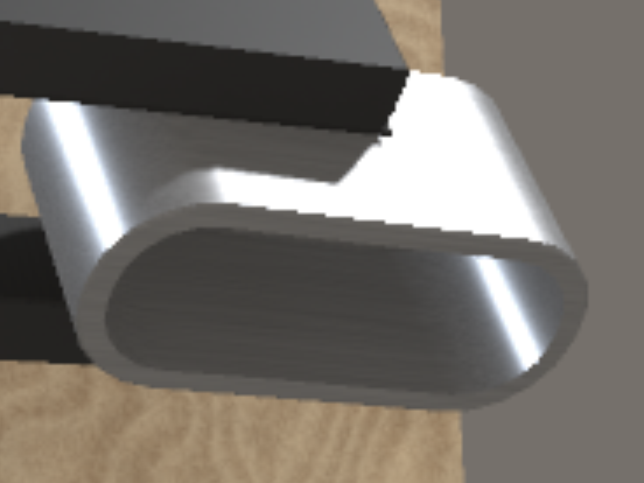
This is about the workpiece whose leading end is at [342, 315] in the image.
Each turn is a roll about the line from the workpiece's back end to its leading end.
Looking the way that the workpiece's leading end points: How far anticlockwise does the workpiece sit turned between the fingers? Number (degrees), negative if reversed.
2
